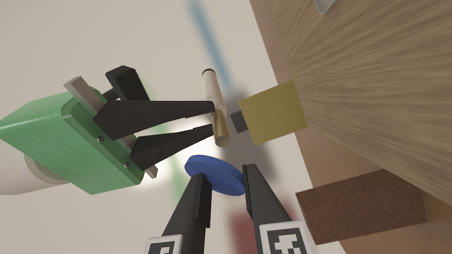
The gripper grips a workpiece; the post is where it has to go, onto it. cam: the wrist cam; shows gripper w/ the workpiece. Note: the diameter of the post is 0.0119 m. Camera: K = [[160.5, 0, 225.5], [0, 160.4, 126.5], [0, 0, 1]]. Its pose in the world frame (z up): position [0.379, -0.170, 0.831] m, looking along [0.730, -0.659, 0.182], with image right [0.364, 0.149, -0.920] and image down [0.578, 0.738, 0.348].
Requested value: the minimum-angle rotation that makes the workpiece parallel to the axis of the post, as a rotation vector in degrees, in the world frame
[-31, -5, -1]

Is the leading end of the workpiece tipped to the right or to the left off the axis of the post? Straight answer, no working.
right

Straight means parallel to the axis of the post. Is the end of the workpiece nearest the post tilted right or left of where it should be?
right

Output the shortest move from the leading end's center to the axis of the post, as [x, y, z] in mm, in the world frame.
[-1.1, -0.8, -8.6]

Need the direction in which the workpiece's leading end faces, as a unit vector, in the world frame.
[0.15, -0.87, -0.46]

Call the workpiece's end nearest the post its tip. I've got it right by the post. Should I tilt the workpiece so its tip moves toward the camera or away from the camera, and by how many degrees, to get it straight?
Tip away from the camera, 9°

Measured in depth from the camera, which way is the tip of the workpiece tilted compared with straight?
Toward the camera

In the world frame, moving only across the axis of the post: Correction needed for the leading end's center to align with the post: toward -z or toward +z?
-z

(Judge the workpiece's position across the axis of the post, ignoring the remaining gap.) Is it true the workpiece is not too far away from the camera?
No

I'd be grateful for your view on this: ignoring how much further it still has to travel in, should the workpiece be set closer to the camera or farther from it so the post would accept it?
closer
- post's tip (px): (223, 141)
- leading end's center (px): (216, 172)
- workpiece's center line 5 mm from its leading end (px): (213, 180)
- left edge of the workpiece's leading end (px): (189, 163)
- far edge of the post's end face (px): (223, 147)
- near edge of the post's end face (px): (222, 135)
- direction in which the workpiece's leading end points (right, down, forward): [0.35, -0.72, 0.60]
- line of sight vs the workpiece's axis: 69°
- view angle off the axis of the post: 45°
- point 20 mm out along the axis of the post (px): (227, 163)
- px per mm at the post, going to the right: 1.4
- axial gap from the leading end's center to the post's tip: 0.0233 m
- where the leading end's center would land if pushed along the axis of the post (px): (213, 146)
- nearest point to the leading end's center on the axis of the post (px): (228, 167)
